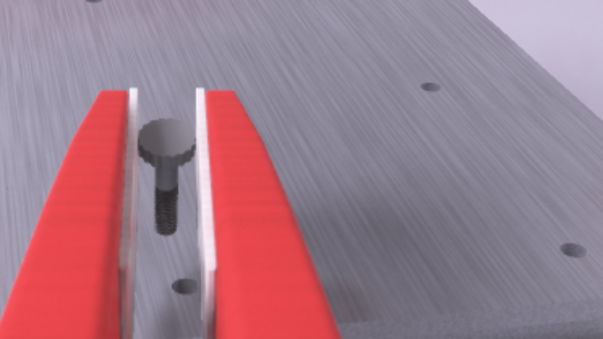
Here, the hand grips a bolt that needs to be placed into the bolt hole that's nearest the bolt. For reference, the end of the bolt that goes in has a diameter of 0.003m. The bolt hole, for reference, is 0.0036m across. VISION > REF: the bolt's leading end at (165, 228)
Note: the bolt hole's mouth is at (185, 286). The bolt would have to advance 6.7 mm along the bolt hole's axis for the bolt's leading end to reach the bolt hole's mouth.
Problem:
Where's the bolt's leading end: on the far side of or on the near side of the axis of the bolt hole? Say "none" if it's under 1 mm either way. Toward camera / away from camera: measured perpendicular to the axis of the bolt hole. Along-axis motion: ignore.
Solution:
Far side
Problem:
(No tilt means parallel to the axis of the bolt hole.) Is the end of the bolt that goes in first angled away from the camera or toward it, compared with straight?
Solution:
away
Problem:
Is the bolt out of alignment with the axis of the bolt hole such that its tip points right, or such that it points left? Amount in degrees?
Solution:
Left, 1 deg
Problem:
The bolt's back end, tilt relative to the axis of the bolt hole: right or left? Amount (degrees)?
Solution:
Right, 1 deg
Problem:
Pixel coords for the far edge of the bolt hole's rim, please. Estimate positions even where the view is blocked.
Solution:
(185, 278)
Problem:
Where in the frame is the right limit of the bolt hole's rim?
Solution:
(199, 286)
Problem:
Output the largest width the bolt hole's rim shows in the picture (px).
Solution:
28 px
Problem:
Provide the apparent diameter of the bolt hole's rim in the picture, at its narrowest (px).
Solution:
16 px
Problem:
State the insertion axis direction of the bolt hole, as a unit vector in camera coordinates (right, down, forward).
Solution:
[0.01, 0.92, 0.40]
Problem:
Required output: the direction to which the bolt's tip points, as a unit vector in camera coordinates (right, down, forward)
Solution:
[0.01, 0.79, 0.61]
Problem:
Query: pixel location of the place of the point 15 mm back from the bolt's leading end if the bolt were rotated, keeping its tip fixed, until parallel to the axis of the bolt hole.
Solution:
(165, 124)
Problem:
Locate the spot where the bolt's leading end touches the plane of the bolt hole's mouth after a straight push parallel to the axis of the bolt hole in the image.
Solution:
(165, 272)
